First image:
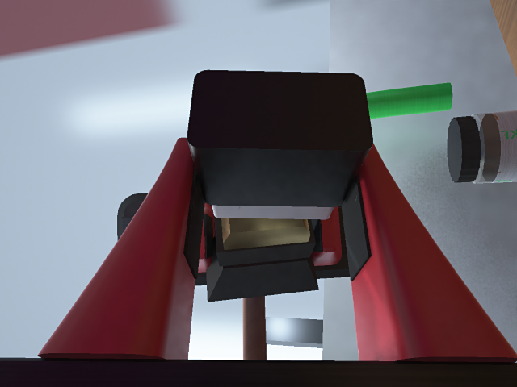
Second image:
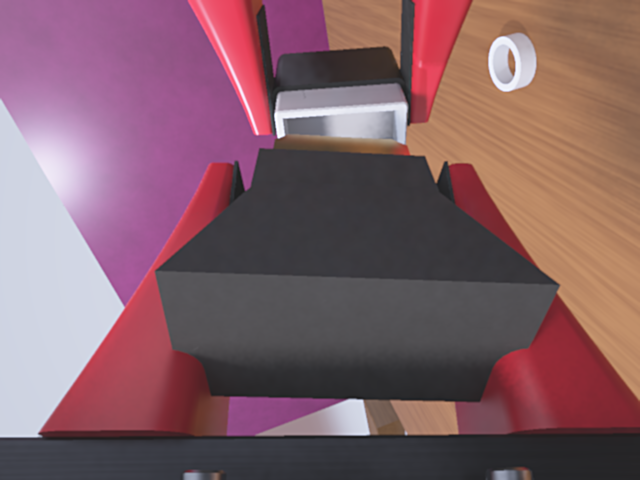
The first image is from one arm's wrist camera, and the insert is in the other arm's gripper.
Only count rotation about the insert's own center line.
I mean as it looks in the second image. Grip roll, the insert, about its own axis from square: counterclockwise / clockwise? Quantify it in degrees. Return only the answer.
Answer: Clockwise, 3 degrees

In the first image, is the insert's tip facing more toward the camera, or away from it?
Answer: Toward

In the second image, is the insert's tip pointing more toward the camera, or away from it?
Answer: Away

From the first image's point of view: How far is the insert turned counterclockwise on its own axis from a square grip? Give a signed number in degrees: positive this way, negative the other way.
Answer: 3

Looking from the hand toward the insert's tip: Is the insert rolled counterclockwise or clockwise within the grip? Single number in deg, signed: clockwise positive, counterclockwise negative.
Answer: 3
